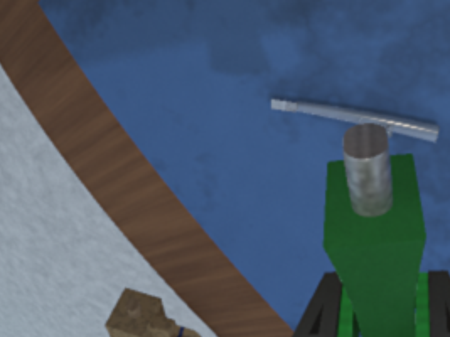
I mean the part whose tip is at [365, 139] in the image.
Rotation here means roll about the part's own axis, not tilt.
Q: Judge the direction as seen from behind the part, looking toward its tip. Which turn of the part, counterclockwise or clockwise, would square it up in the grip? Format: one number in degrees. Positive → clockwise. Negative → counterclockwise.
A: -5.5
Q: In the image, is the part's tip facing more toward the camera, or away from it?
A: toward
